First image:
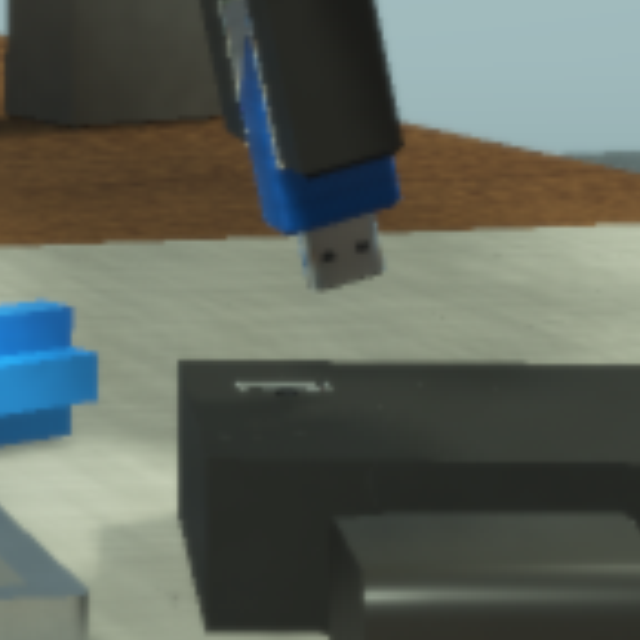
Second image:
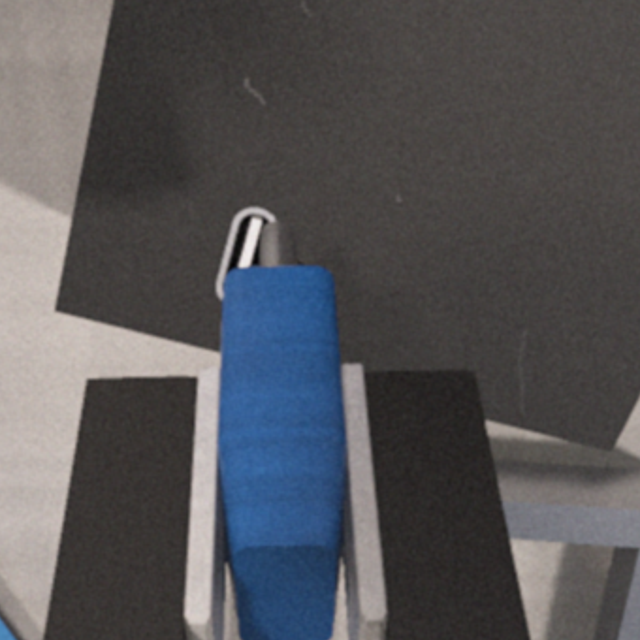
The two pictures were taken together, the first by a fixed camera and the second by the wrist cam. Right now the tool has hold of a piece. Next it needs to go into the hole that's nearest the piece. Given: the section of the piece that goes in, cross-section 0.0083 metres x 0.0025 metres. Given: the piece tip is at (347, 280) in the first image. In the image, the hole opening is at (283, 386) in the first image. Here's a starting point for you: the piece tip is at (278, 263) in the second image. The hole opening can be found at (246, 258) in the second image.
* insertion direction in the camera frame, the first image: [-0.01, 1.00, -0.02]
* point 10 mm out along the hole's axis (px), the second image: (234, 320)
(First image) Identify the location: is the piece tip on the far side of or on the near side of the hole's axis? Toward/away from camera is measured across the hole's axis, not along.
near side
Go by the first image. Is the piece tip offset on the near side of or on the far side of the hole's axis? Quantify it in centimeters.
near side, 0.13 cm
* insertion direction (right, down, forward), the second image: [0.06, -0.44, 0.90]
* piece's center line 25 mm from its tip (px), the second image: (284, 577)
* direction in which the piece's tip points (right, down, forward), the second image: [-0.02, -0.64, 0.77]
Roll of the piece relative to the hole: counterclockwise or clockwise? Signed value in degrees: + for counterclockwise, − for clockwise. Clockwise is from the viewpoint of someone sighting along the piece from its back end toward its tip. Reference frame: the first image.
+15
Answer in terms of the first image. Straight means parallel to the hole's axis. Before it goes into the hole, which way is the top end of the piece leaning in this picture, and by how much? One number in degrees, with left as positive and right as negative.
12°
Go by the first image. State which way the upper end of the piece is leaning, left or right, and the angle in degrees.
Left, 12 degrees
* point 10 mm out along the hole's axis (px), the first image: (284, 286)
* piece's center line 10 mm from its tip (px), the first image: (327, 185)
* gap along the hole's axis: 1.10 cm
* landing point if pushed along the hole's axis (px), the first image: (346, 390)
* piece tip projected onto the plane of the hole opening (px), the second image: (286, 199)
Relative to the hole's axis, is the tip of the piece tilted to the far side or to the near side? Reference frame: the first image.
far side
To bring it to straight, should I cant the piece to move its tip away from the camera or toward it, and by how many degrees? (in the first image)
Tip toward the camera, 9°
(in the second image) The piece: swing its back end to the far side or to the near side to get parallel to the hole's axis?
near side
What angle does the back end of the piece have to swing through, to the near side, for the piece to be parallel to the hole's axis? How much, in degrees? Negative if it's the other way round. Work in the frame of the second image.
+13
